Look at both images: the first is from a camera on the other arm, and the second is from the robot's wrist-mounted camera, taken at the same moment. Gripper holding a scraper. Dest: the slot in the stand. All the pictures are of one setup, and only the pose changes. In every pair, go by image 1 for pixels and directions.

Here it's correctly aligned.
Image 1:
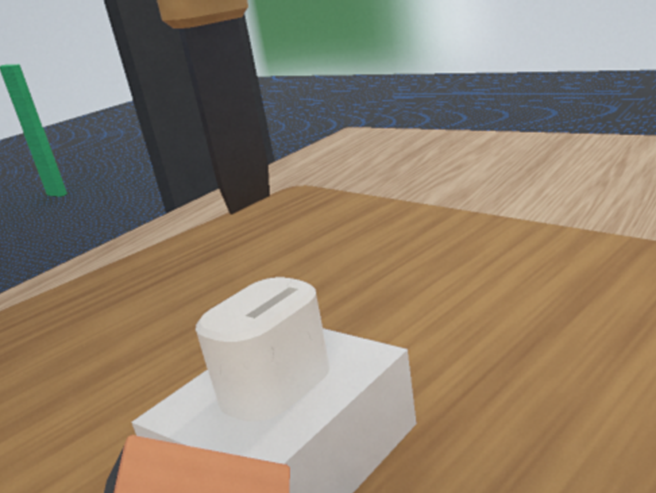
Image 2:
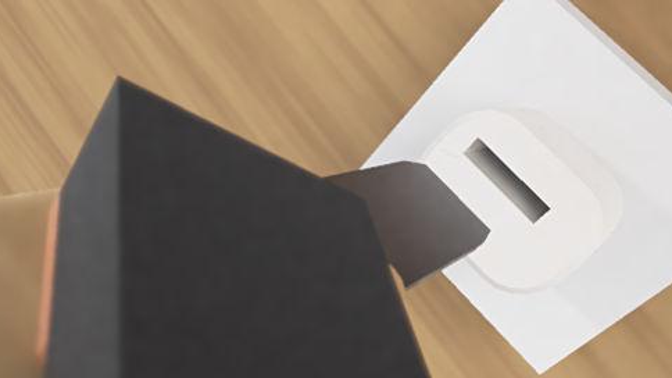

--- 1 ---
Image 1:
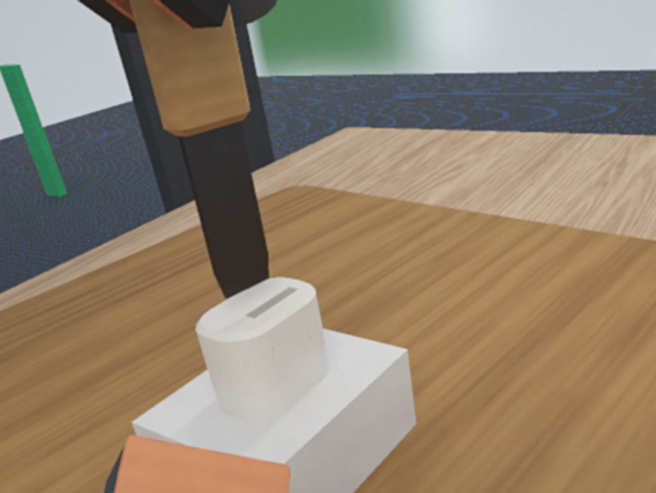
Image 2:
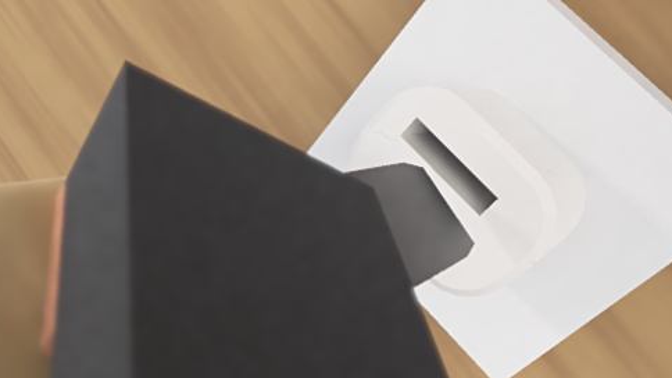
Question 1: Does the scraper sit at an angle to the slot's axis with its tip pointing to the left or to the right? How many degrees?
1° left
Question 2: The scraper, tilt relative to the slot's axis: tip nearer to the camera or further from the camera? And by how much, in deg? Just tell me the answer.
1° further
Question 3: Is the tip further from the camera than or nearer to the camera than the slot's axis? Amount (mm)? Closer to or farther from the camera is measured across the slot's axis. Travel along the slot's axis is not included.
2 mm nearer
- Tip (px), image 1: [247, 288]
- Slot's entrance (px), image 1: [272, 302]

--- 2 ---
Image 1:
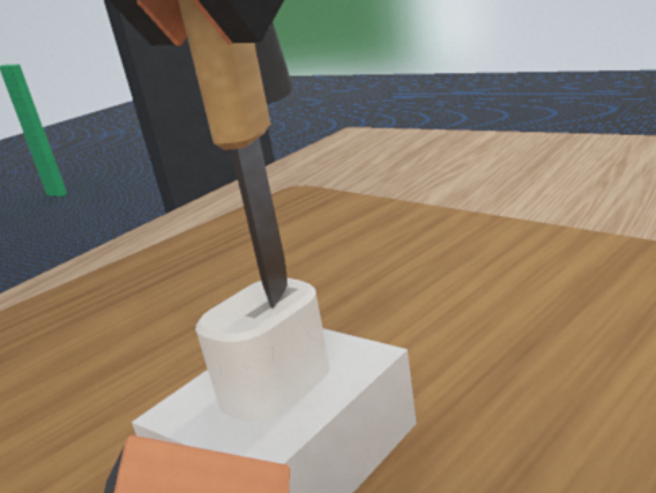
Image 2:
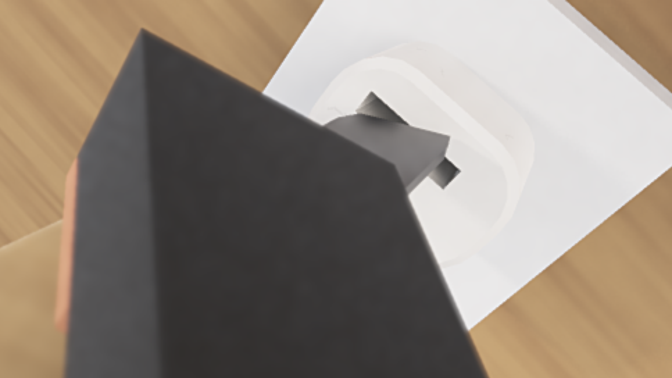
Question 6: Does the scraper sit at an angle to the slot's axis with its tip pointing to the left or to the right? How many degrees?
0°
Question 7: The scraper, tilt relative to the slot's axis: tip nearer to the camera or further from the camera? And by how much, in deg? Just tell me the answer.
2° nearer
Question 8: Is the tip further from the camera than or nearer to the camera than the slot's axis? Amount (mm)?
0 mm
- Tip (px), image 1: [279, 296]
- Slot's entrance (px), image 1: [272, 302]

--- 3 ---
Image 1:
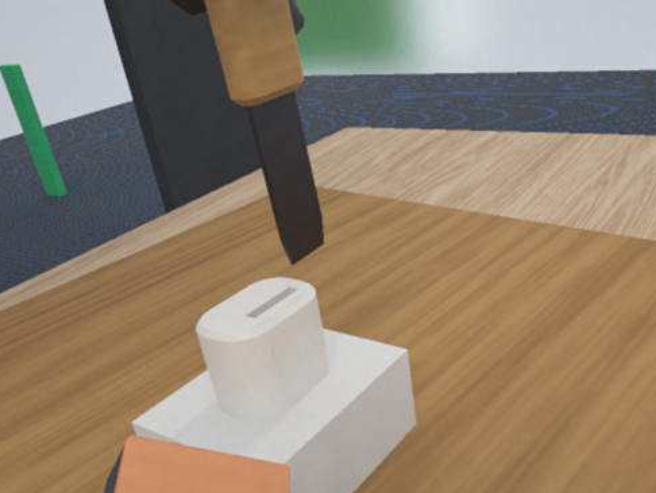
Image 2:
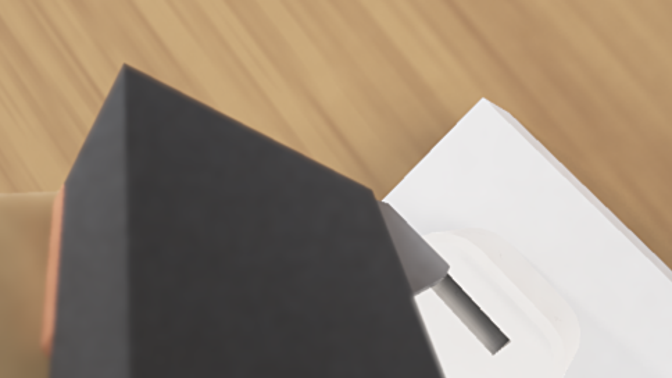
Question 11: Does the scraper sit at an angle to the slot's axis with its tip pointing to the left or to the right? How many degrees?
2° right
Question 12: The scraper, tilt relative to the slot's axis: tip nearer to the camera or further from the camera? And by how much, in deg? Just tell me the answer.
0°
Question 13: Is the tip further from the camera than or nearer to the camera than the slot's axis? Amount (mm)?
6 mm further
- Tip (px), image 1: [308, 254]
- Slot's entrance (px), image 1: [272, 302]
